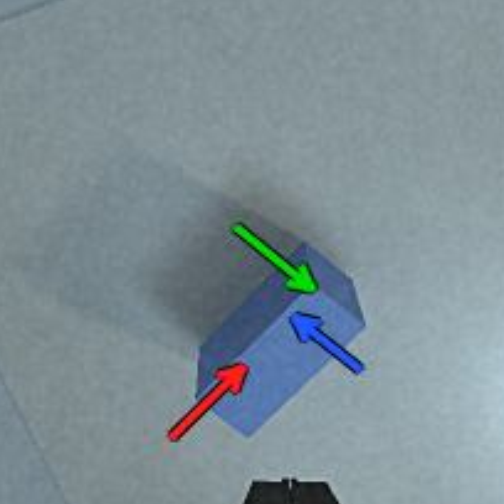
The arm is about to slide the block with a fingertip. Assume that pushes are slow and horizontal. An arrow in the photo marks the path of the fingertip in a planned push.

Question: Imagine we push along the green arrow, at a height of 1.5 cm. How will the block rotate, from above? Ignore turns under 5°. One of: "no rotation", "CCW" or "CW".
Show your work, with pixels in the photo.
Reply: The push goes from (237, 228) to (311, 288).
In the photo, it goes mostly right.
The center of mass is at (276, 337).
The push's line passes above the center of mass.
Pushing right, above the center of mass, turns it clockwise.
Answer: CW
